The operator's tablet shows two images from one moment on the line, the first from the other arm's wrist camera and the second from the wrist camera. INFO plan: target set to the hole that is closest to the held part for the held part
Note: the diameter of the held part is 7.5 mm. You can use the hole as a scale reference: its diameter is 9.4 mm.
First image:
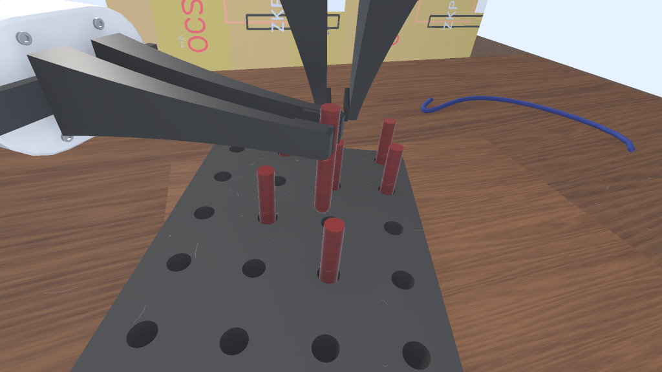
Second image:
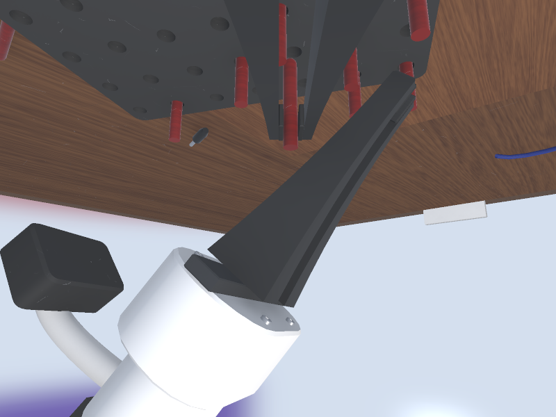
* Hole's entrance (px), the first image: (330, 222)
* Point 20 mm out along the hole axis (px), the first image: (334, 189)

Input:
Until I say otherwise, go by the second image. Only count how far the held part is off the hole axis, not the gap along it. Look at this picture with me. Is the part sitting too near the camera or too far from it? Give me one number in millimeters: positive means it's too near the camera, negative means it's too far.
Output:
+4 mm

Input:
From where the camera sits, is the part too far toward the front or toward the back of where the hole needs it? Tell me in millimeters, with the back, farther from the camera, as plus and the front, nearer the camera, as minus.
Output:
-4 mm
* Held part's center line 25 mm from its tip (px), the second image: (290, 101)
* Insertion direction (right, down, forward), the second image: [0.00, -0.97, 0.25]

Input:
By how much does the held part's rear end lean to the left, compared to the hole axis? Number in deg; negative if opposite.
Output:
0

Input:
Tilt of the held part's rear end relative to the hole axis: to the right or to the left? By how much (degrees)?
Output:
0°
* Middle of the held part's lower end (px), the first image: (321, 210)
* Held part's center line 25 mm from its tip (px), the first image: (325, 165)
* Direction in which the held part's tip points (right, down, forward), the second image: [0.00, -0.97, 0.25]
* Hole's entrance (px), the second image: (293, 52)
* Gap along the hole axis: 8 mm
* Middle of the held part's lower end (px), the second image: (289, 59)
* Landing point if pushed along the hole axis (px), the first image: (320, 223)
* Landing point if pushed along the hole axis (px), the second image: (289, 46)
